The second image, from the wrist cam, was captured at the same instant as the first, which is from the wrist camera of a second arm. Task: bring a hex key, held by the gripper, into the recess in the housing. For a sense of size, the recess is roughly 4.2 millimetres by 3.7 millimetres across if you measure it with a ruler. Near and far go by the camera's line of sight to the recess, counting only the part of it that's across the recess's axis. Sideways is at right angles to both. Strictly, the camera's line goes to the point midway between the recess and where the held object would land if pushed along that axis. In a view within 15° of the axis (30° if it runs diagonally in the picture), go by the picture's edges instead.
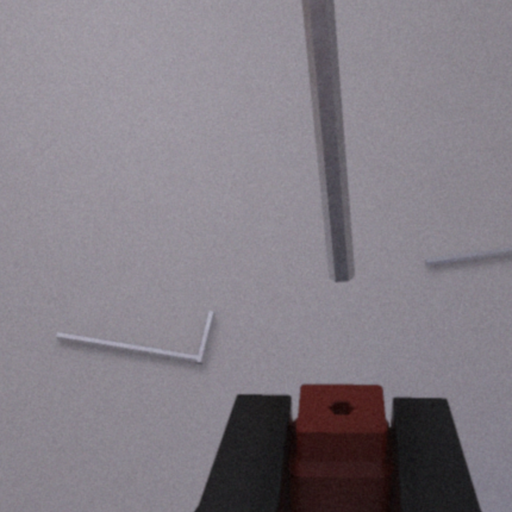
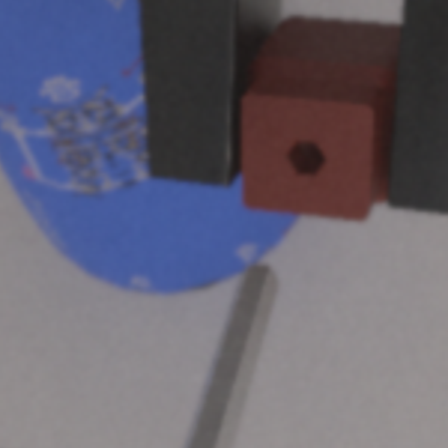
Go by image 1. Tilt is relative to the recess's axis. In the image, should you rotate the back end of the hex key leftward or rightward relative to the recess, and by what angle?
Rightward, 5°
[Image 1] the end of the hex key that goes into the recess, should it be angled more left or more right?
left
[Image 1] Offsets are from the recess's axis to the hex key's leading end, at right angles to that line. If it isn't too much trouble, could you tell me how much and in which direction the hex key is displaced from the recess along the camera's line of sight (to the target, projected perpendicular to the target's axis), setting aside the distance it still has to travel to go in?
4 mm away from the camera
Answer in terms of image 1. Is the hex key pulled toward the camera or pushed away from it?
pushed
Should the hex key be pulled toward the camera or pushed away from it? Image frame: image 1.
pulled
